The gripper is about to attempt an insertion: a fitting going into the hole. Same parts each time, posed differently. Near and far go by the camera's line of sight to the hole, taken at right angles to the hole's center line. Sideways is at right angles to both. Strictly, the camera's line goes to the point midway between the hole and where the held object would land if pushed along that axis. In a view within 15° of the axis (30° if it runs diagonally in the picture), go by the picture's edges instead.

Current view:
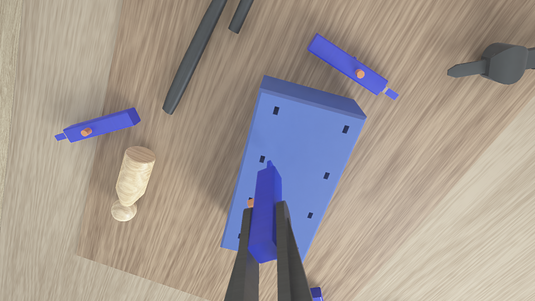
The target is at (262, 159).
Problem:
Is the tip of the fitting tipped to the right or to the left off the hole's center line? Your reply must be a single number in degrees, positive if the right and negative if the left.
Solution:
-1.5
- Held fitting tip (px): (270, 163)
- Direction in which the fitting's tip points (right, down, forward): [0.04, -0.50, 0.87]

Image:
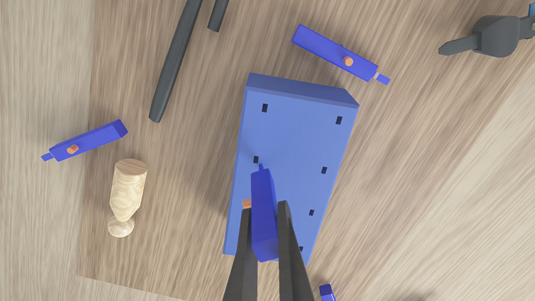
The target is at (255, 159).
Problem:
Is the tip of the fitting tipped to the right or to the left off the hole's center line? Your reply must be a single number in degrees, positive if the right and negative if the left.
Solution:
-4.2
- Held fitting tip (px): (261, 166)
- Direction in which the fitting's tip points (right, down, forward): [-0.06, -0.45, 0.89]

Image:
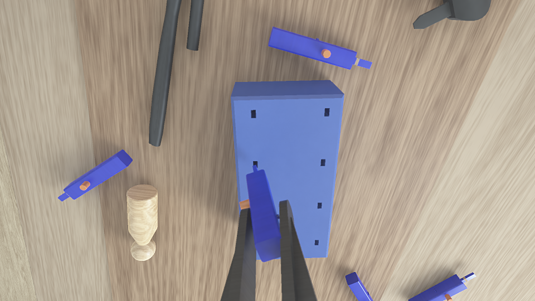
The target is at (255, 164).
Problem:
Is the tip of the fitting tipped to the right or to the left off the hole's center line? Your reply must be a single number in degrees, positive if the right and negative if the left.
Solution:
-6.1
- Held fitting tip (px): (255, 168)
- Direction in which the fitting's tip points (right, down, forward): [-0.13, -0.44, 0.89]

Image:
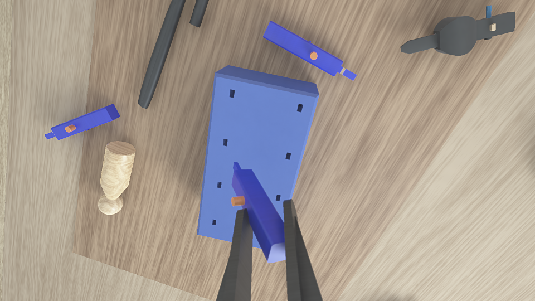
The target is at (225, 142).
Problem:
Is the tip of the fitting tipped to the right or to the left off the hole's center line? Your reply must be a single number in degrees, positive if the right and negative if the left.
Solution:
-28.6
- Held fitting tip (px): (235, 164)
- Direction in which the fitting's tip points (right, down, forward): [-0.37, -0.50, 0.78]

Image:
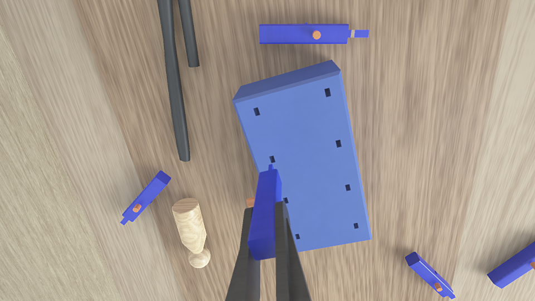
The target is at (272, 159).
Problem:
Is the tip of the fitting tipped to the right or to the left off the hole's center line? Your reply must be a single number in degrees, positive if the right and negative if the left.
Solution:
0.0
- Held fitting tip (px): (271, 167)
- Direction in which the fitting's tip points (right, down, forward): [0.06, -0.44, 0.90]

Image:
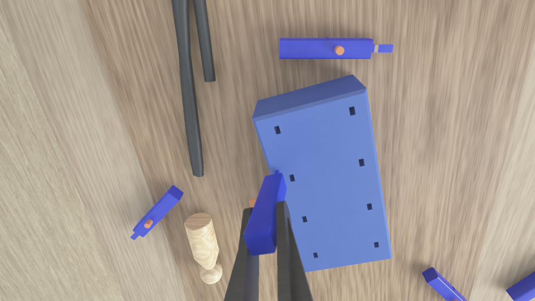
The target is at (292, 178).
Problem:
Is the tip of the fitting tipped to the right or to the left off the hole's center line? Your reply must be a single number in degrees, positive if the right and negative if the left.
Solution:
4.8
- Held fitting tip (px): (278, 173)
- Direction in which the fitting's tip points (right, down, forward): [0.15, -0.34, 0.93]

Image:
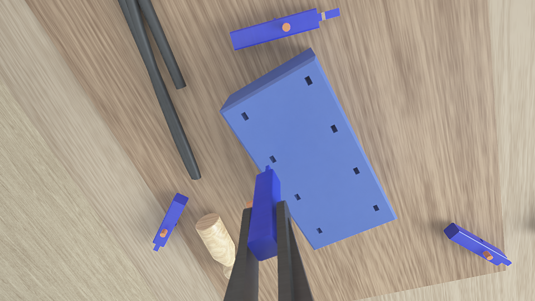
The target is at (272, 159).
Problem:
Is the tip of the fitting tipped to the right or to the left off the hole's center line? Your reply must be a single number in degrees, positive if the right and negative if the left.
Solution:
-1.6
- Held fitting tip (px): (268, 168)
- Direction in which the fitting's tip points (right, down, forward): [0.03, -0.43, 0.90]

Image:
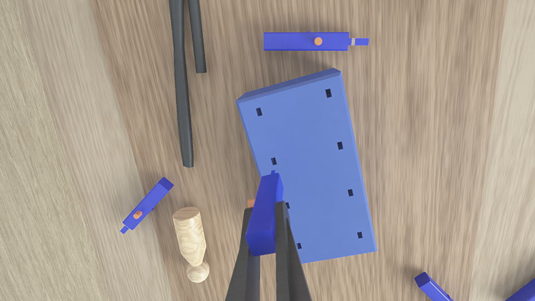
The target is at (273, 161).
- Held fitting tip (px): (274, 173)
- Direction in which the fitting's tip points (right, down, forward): [0.10, -0.34, 0.93]
